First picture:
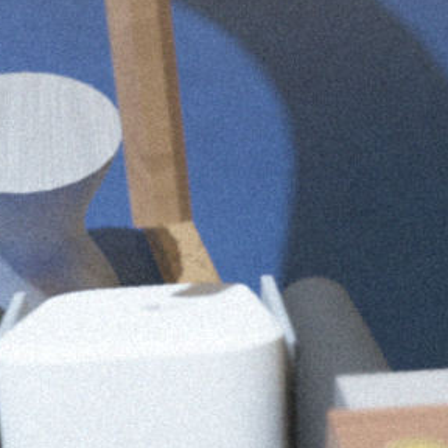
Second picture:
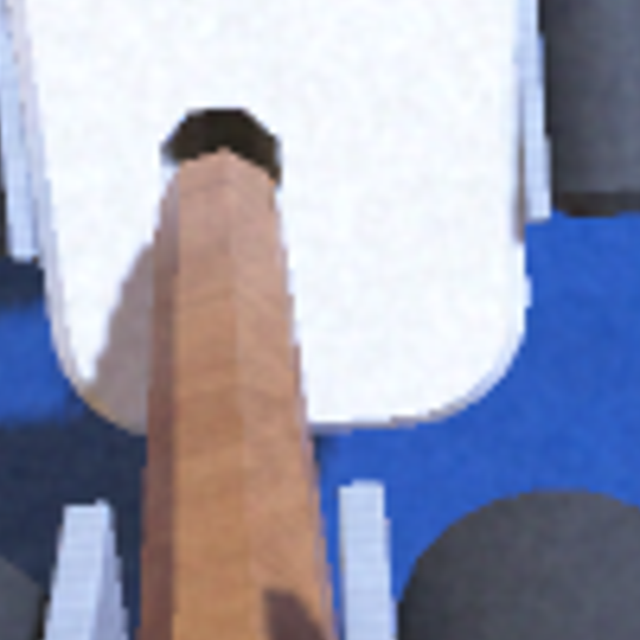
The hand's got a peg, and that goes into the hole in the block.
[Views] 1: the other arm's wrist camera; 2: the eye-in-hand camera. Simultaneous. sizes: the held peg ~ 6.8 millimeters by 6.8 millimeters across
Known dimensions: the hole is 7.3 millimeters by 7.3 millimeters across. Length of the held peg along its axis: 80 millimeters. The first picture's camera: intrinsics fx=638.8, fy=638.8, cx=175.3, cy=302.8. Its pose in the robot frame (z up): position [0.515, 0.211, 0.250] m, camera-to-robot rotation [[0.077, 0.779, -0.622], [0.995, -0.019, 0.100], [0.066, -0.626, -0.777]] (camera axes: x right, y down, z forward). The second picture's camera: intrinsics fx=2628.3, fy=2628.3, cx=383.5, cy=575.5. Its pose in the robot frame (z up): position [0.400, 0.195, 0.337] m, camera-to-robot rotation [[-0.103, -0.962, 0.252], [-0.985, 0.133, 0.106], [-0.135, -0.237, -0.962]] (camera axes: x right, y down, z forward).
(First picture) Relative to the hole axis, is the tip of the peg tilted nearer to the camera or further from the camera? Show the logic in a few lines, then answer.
Tip at (162, 222)
20 mm back along its center line: (142, 45)
If it were straight, that would be at (150, 47)
The difference has a component of 3.2 px nearer to the camera
At about 2.07 px/mm, that's 3.2 / 2.07 = 1.5 mm
Its back end leans asin(1.5 / 20) = 4° that way, so its tip points further from the camera
Final answer: further
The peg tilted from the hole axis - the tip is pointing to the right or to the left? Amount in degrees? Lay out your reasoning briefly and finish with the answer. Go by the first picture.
Tip at (162, 222)
20 mm back along its center line: (142, 45)
If it were straight, that would be at (150, 47)
The difference has a component of 7.6 px to the left
At about 8.81 px/mm, that's 7.6 / 8.81 = 0.9 mm
Its back end leans asin(0.9 / 20) = 3° that way, so its tip points to the right
Final answer: 3 deg right
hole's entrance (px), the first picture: (170, 304)
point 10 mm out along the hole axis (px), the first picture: (164, 223)
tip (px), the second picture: (219, 212)
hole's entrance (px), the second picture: (220, 167)
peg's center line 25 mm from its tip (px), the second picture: (225, 343)
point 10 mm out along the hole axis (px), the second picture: (217, 223)
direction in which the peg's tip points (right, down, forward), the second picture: [-0.07, -0.39, 0.92]
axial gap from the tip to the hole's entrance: 10.1 mm
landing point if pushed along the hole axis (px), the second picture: (223, 156)
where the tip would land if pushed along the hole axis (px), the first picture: (168, 305)
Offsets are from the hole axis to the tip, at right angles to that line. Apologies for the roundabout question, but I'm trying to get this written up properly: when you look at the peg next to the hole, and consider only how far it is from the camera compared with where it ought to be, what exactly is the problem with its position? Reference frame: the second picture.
It's too close to the camera
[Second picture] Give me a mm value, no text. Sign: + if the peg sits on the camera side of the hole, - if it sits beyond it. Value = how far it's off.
0.7
